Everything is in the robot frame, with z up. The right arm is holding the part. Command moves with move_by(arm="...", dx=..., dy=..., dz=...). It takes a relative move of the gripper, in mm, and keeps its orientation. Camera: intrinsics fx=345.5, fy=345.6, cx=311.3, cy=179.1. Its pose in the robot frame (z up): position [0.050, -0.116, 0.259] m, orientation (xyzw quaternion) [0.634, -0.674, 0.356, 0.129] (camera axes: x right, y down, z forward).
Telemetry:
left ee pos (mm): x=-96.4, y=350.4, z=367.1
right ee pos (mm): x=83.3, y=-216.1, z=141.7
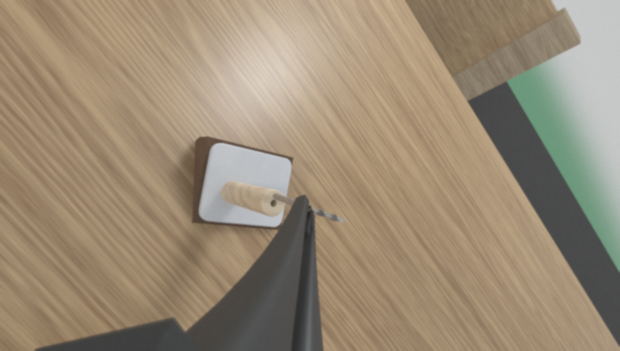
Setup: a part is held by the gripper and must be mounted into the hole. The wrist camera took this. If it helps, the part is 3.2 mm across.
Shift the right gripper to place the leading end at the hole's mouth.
move_by(arm="right", dx=-1.9, dy=-3.3, dz=-6.7)

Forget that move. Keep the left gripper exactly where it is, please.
move_by(arm="left", dx=0.0, dy=0.0, dz=0.0)
